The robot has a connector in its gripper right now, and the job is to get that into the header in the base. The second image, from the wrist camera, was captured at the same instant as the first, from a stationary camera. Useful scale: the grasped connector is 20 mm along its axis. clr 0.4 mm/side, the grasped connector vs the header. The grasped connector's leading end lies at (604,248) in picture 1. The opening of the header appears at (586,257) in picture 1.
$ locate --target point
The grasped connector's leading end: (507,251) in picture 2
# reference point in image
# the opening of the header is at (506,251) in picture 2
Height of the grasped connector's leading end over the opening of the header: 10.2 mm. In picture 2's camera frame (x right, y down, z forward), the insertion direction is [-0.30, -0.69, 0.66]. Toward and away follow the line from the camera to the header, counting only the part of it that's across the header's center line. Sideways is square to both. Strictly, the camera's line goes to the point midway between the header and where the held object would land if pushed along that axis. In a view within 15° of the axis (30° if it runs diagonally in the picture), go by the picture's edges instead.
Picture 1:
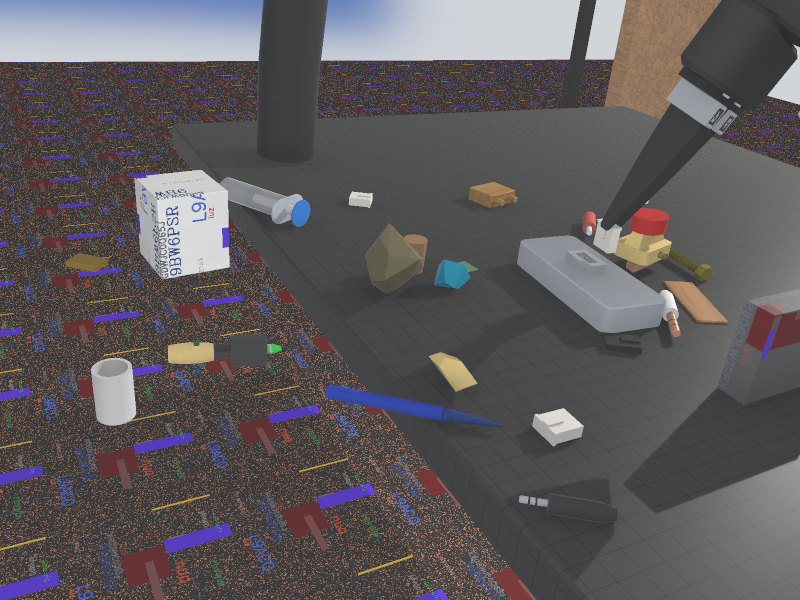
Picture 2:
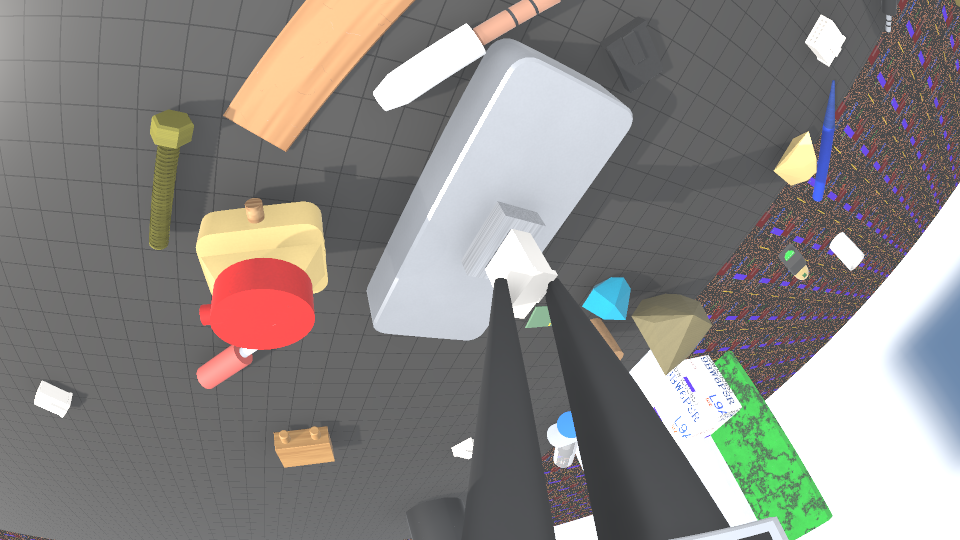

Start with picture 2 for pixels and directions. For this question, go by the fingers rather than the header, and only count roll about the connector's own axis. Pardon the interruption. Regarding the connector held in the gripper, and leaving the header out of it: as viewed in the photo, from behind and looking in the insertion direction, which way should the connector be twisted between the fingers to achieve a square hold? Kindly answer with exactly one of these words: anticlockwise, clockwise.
anticlockwise
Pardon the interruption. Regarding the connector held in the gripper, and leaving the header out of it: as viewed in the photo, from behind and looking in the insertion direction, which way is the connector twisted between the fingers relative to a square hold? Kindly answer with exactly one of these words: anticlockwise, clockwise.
clockwise
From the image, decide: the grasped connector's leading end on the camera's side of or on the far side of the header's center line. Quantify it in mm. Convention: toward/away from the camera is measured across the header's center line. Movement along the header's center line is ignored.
camera's side, 11.3 mm
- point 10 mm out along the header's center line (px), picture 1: (589,245)
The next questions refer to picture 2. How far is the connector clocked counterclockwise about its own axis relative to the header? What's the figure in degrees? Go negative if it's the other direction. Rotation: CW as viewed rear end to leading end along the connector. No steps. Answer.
0
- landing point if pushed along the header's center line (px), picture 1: (601,260)
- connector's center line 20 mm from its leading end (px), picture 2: (529,295)
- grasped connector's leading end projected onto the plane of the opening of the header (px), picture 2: (496,231)
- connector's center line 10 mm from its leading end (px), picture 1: (606,236)
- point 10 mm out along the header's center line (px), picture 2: (516,270)
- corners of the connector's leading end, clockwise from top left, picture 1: (593,244), (601,243), (615,253), (607,253)
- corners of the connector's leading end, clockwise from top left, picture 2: (511,228), (530,232), (502,272), (484,268)
